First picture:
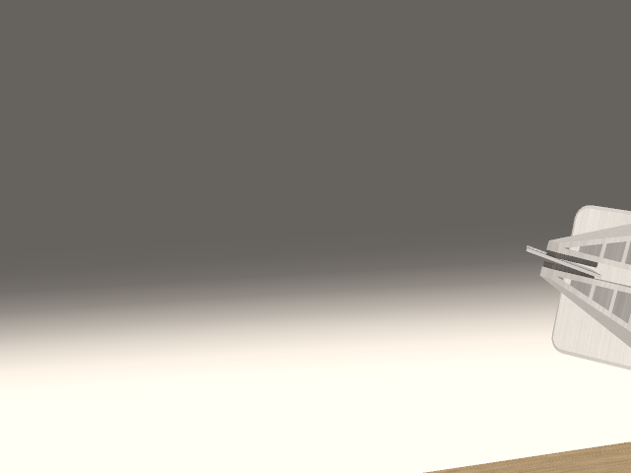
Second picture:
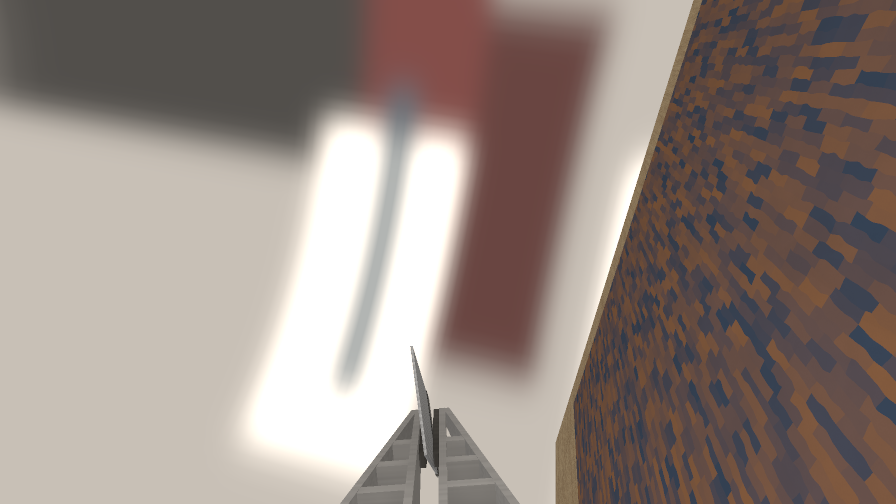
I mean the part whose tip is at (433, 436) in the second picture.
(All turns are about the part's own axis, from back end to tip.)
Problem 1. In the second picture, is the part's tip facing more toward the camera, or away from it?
Away
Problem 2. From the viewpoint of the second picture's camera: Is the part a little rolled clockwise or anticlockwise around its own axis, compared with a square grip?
Anticlockwise
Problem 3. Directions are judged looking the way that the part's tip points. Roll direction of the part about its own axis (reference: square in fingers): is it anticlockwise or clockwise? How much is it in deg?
Anticlockwise, 6°
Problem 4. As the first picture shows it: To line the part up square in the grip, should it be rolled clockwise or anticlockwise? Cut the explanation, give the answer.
Anticlockwise
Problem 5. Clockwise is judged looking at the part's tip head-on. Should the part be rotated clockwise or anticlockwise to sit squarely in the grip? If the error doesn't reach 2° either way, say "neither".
Anticlockwise
